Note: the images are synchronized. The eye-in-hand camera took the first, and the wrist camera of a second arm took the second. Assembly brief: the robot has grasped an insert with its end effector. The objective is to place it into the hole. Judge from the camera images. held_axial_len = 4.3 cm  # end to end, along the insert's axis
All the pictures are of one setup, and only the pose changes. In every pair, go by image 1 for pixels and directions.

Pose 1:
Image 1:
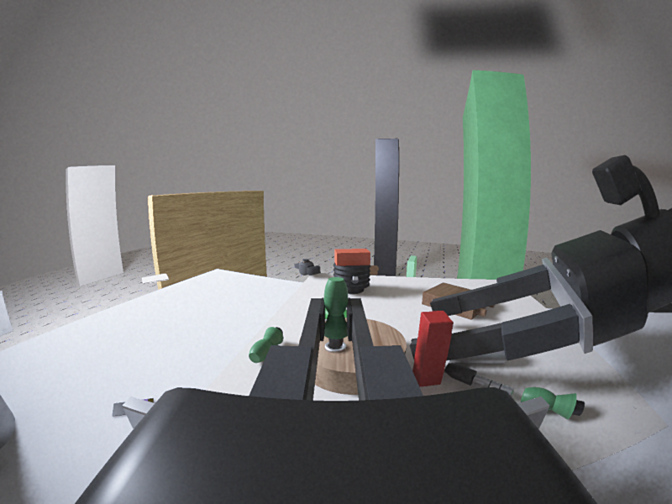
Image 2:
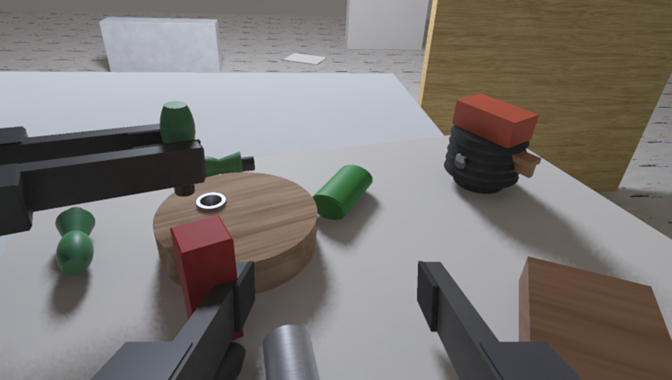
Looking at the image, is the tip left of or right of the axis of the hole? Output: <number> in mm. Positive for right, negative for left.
0
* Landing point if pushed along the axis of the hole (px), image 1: (335, 354)

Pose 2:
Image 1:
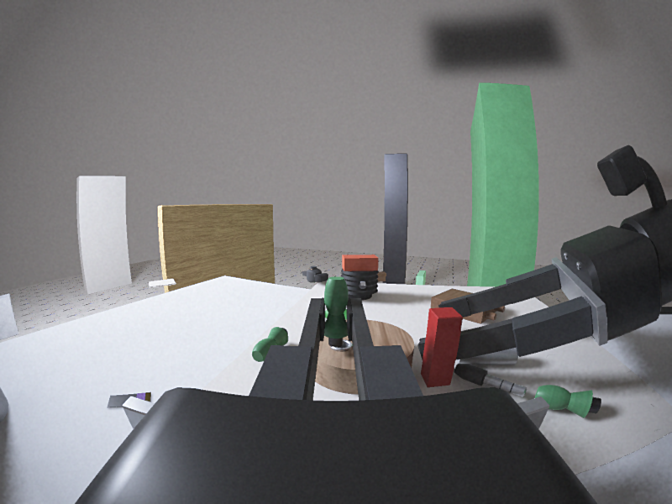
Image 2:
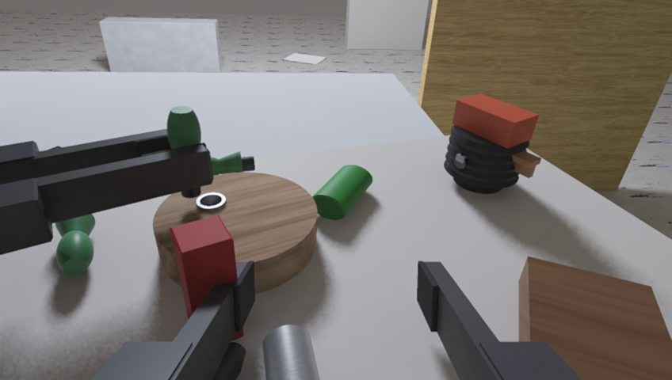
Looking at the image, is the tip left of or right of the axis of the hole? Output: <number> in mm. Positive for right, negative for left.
-4
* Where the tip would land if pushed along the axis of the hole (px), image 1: (335, 349)

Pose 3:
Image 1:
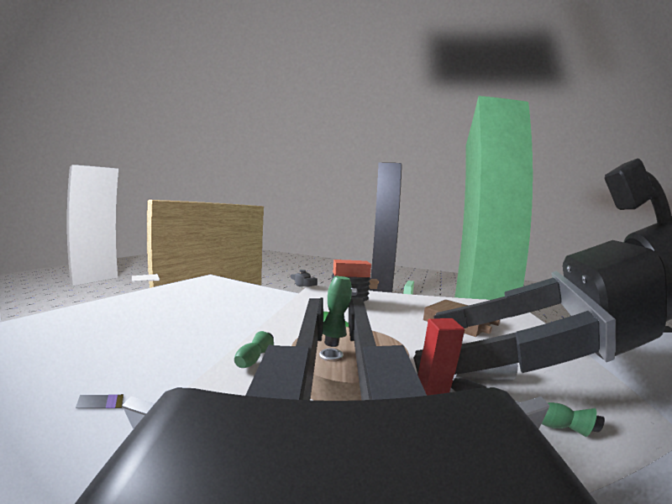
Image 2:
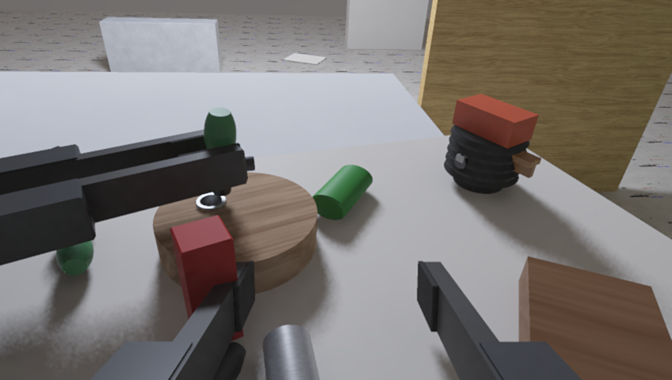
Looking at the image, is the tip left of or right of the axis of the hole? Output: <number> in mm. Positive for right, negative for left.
0
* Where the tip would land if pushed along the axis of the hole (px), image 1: (331, 348)

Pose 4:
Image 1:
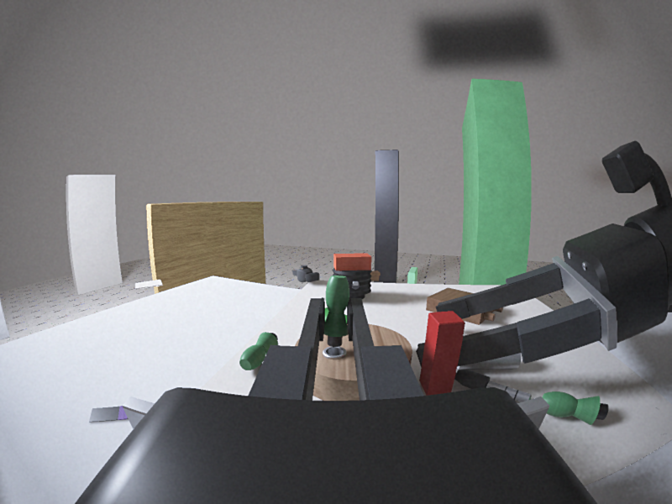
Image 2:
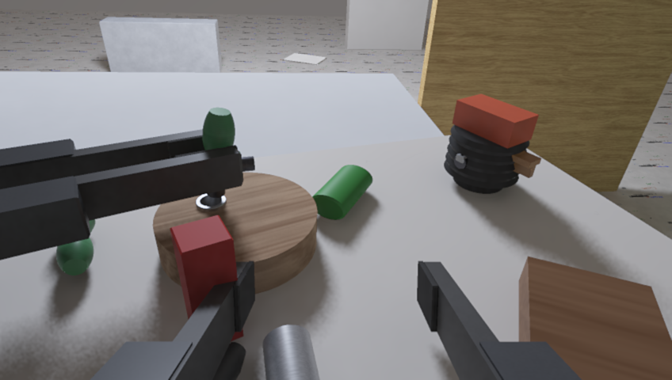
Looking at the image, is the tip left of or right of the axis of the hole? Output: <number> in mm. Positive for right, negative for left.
0
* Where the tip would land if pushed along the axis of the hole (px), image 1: (334, 349)
